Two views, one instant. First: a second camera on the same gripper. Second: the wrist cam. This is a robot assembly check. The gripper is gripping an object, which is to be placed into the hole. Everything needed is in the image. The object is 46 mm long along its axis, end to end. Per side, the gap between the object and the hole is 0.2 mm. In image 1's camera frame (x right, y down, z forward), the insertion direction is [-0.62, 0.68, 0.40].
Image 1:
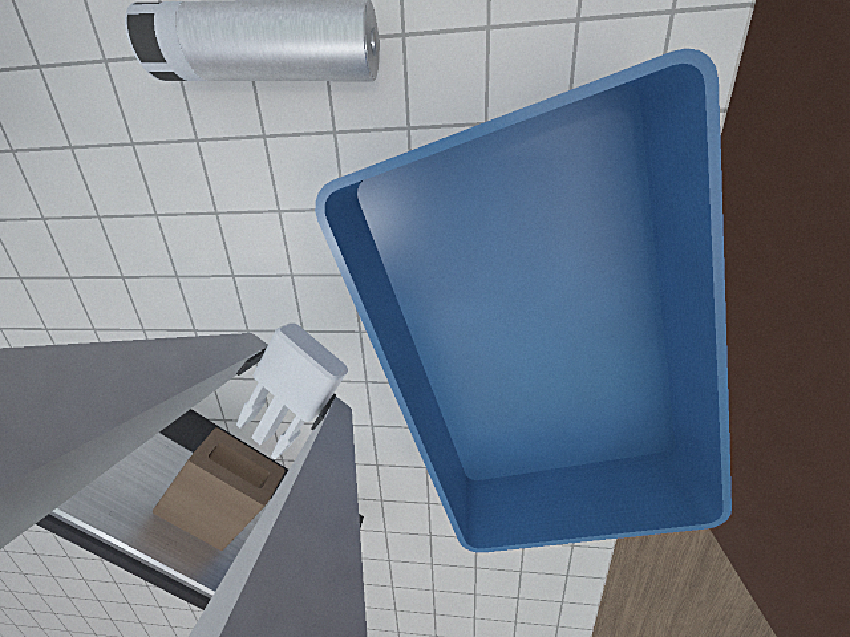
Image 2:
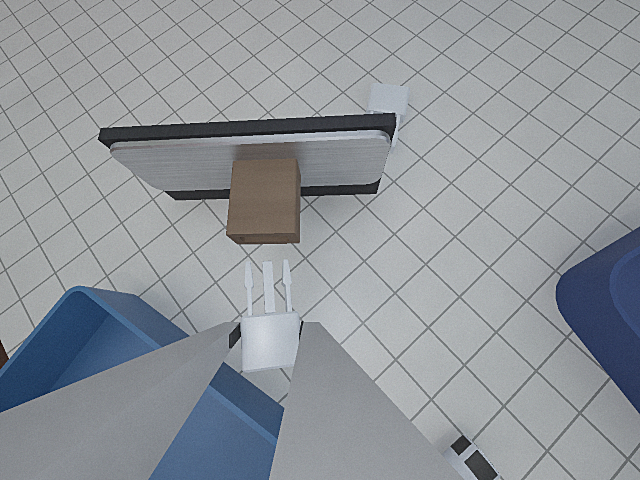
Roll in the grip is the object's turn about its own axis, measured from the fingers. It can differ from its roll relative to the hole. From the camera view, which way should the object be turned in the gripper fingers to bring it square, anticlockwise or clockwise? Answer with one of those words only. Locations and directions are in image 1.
anticlockwise
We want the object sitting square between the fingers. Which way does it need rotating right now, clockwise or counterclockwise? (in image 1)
It needs rotating counterclockwise, by 12°.
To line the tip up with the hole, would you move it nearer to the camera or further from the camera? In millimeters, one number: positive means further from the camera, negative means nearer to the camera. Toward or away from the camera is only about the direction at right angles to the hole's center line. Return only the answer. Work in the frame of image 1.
-7.5
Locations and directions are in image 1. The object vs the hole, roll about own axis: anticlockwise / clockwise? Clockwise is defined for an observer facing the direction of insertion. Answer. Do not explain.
Clockwise
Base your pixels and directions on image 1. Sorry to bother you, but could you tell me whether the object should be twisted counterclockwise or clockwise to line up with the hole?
Counterclockwise
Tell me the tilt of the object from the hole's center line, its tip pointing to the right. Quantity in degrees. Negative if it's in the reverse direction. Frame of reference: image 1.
+6
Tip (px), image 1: (262, 436)
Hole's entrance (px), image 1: (240, 465)
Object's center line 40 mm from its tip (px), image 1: (306, 360)
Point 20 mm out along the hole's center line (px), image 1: (265, 434)
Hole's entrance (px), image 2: (264, 239)
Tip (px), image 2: (266, 262)
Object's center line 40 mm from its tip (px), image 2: (272, 353)
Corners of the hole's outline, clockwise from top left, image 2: (238, 237), (286, 236), (289, 241), (243, 242)
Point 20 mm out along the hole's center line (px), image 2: (262, 283)
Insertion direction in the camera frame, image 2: [0.00, -0.96, 0.29]
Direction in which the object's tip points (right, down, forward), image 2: [-0.11, -0.95, 0.30]
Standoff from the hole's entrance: 9.0 mm
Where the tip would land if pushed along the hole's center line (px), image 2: (267, 243)
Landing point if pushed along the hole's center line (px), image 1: (251, 450)
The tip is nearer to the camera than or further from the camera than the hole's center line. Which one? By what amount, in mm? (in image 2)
Further, 7.4 mm
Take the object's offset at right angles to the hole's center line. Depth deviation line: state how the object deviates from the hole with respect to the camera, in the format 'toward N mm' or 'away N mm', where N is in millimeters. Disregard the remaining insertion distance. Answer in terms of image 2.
away 7.4 mm
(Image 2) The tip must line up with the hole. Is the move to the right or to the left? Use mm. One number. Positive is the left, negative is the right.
+1.7
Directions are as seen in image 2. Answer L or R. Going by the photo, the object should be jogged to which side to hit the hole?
L
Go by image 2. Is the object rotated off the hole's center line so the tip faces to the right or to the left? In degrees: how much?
Left, 6 deg
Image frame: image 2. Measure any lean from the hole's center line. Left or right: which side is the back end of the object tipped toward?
Right
